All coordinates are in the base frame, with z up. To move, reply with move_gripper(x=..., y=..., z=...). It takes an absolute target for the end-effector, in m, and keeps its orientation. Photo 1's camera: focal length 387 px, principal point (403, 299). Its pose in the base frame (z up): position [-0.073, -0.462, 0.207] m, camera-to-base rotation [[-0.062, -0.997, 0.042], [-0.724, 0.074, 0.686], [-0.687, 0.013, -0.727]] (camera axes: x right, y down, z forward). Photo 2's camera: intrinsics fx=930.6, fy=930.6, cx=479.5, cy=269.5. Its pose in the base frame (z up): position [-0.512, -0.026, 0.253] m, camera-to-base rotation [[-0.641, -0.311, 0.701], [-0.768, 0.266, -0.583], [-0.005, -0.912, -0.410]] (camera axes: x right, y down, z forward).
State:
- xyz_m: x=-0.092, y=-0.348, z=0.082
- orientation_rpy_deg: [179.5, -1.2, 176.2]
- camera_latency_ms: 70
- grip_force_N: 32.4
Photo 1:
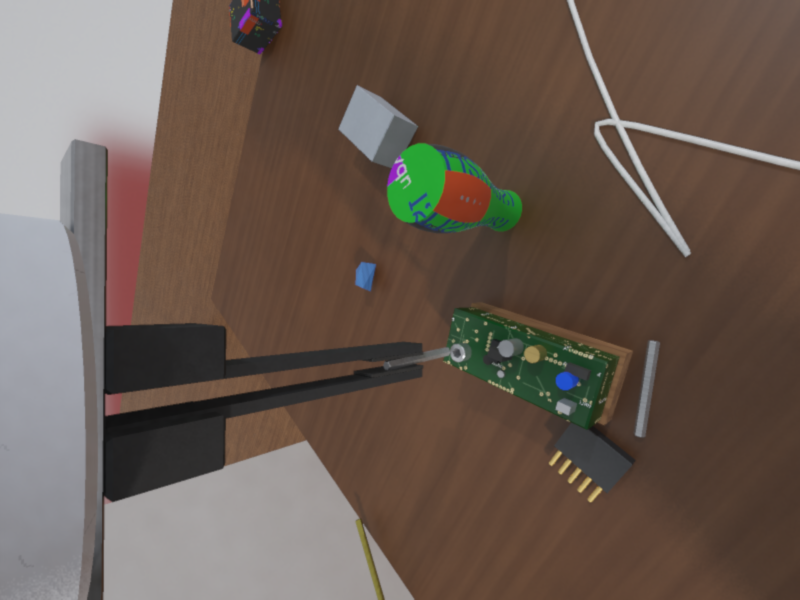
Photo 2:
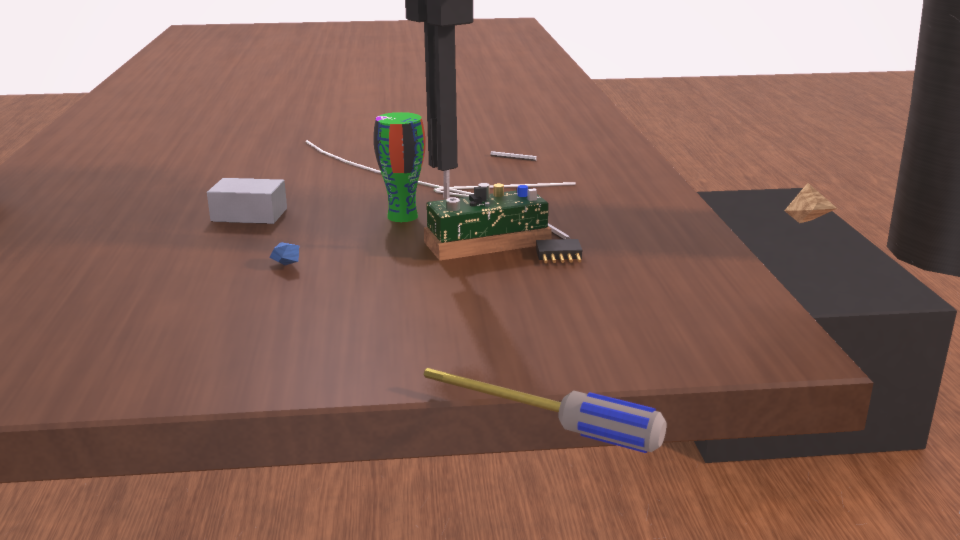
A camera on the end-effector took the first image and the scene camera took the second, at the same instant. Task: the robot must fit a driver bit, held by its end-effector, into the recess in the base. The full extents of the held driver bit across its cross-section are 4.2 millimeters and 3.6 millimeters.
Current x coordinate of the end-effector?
-0.092 m

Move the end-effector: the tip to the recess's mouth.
move_gripper(x=-0.093, y=-0.352, z=0.080)

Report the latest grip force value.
32.4 N

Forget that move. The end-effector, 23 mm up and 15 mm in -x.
move_gripper(x=-0.107, y=-0.348, z=0.105)
